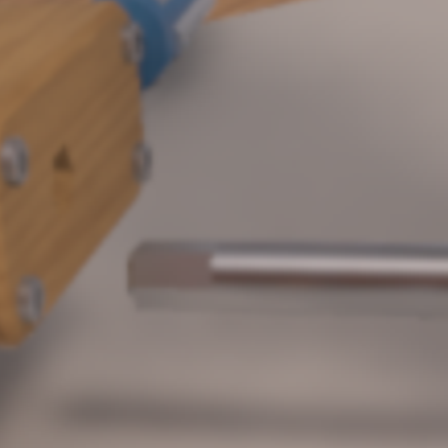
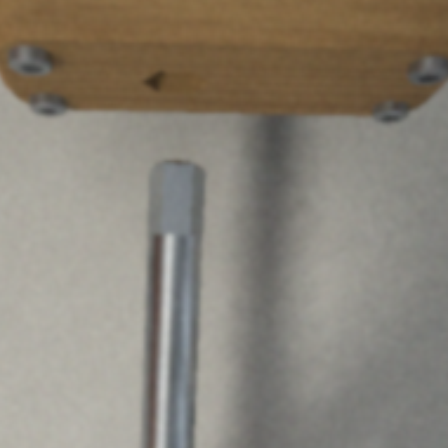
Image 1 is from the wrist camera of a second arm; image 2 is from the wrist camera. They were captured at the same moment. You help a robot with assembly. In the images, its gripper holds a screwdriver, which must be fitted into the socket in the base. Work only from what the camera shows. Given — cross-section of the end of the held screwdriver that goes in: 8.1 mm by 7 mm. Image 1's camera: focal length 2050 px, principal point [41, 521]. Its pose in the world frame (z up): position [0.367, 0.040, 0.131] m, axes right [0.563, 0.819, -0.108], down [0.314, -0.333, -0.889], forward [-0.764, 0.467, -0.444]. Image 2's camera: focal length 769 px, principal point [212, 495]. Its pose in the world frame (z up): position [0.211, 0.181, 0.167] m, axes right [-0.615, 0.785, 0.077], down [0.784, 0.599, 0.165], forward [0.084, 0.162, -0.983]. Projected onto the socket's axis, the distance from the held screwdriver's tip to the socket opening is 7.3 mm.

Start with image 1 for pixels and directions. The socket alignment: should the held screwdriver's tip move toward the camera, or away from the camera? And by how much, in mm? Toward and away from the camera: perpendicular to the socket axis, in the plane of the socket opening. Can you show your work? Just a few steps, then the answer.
Image 1: tip at [136, 274], socket at [63, 182]
Image 2: tip at [177, 166], socket at [176, 82]
Let g be the gap along the axis, d the offset away from image 1's camera, and s the offset downward in image 1
s ≈ 10.3 mm
In image 1 it looks 8.2 mm out along the axis: 0.95 g + 0.3 d - 0.01 s = 8.2
In image 2 it looks 0.1 mm across the axis (right is positive): 0.93 d - 0.36 s = 0.1
Solving: g = 7.4 mm, d = 4.1 mm
Answer: 4.1 mm toward
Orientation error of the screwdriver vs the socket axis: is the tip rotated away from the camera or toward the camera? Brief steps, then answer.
If it were straight, the screwdriver would be seen about 74° from end-on
It's seen about 72° from end-on
Its rear end leans 74 - 72 = 2° toward the camera, so its tip points away from the camera
Answer: away
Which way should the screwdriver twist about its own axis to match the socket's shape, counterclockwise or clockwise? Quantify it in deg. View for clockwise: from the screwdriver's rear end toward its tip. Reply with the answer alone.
0 degrees
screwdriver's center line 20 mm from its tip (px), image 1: [308, 277]
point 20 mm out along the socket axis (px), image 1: [238, 180]
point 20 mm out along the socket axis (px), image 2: [178, 246]
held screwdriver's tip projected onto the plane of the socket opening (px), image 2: [177, 111]
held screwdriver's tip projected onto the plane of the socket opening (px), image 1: [74, 274]
